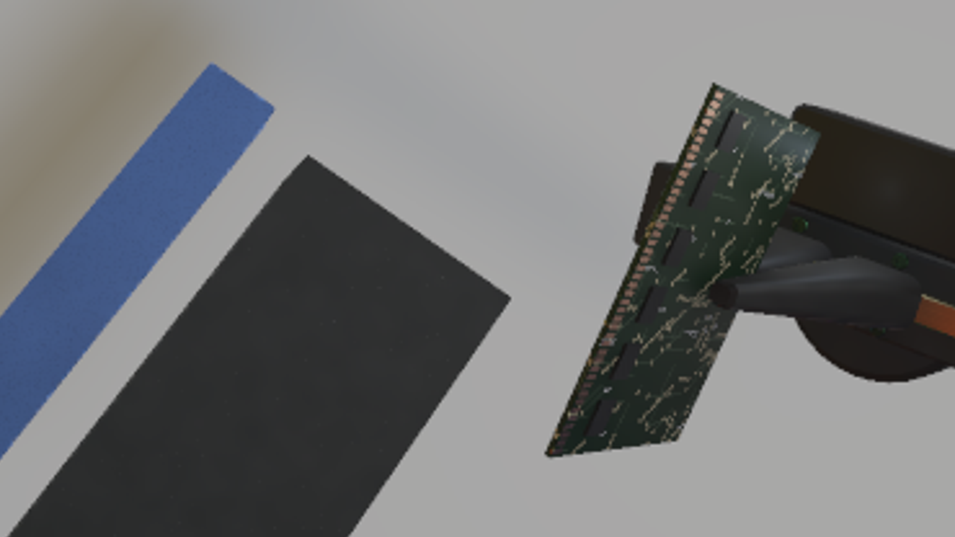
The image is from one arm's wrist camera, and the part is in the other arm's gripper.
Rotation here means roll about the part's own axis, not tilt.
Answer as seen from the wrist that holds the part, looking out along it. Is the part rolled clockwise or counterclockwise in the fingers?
Counterclockwise
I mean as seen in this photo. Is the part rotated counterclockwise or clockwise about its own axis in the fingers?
Clockwise
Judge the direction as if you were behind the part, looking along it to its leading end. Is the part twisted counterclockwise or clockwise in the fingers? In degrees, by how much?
Counterclockwise, 6 deg
